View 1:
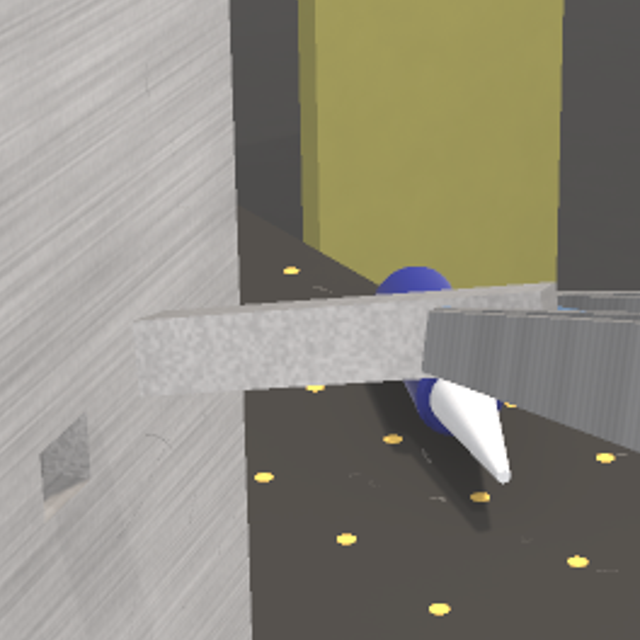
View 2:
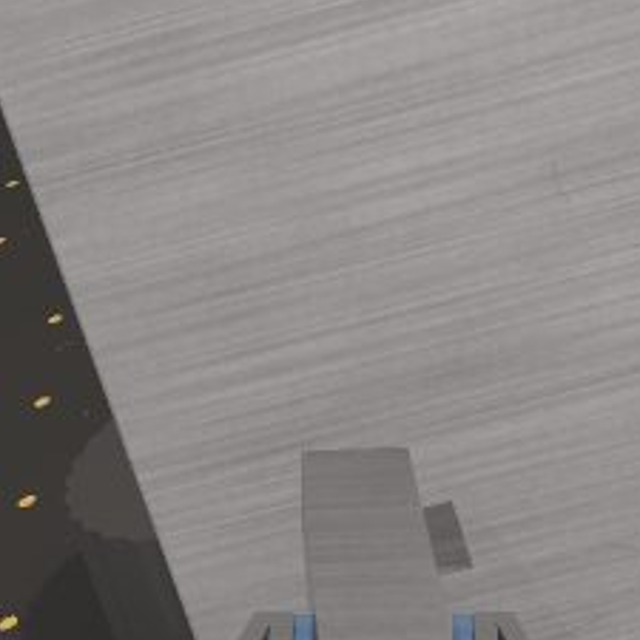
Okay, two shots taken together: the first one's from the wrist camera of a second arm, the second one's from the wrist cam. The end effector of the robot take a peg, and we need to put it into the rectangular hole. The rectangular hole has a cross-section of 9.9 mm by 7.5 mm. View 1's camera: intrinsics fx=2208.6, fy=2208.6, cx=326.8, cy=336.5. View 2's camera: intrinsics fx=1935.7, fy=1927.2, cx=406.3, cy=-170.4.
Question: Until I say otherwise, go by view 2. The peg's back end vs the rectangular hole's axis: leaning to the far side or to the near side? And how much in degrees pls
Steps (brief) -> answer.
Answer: Tip at (354, 487)
20 mm back along its center line: (371, 592)
If it were straight, that would be at (346, 636)
The difference has a component of 40.8 px to the near side
At about 11.3 px/mm, that's 40.8 / 11.3 = 3.6 mm
Its back end leans asin(3.6 / 20) = 10° that way, so its tip points to the far side
Final answer: 10° to the near side
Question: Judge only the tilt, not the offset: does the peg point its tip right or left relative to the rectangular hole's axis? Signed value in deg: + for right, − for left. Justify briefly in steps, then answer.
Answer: Tip at (354, 487)
20 mm back along its center line: (371, 592)
If it were straight, that would be at (346, 636)
The difference has a component of 23.9 px right
At about 13.03 px/mm, that's 23.9 / 13.03 = 1.8 mm
Its back end leans asin(1.8 / 20) = 5° that way, so its tip points left
Final answer: -5
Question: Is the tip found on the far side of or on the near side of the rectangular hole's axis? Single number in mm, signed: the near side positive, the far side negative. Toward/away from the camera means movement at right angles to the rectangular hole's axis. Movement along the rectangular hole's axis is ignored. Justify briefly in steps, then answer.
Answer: View 2: tip at (354, 487), rectangular hole at (411, 547)
View 1: tip at (152, 352), rectangular hole at (66, 466)
Let g be the gap along the axis, d the offset away from view 2's camera, and s the offset to the right in view 2
s ≈ -5.3 mm
In view 2 it looks -4.8 mm out along the axis: 0.57 g + 0.82 d + 0.02 s = -4.8
In view 1 it looks 6.1 mm out along the axis: 0.91 g + 0.08 d + 0.41 s = 6.1
Solving: g = 10.2 mm, d = -12.8 mm
Final answer: 12.8
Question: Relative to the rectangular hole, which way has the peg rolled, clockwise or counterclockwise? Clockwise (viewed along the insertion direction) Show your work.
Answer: Across its tip, its midline runs from (301, 489) to (408, 485)
Matched to the rectangular hole, that would run from (303, 504) to (405, 470)
So it's rolled about 16° clockwise
Final answer: Clockwise
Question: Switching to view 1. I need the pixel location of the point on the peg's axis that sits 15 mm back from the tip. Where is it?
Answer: (309, 342)
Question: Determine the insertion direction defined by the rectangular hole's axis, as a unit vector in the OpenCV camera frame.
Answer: [-0.94, -0.12, 0.32]
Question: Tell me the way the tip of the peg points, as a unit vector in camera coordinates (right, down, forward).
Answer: [-0.97, 0.07, 0.25]
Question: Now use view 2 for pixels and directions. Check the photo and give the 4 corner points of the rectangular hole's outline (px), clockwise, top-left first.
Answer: (349, 525), (452, 500), (473, 567), (372, 593)
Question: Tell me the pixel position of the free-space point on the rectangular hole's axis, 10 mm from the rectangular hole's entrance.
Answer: (411, 614)
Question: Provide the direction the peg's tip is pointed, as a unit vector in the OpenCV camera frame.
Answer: [-0.09, -0.07, 0.99]
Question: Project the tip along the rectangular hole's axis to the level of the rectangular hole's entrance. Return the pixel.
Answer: (358, 423)
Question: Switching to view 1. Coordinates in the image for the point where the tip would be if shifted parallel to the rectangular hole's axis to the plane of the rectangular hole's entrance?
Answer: (51, 339)
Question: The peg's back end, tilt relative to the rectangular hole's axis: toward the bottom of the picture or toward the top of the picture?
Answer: Up
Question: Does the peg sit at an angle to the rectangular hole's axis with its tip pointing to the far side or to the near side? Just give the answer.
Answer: Near side
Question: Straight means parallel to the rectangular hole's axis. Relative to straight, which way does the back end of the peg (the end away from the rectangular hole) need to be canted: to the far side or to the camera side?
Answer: Camera side
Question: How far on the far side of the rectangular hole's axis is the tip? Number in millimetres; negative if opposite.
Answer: -7.4
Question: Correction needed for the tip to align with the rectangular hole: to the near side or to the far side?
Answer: Far side
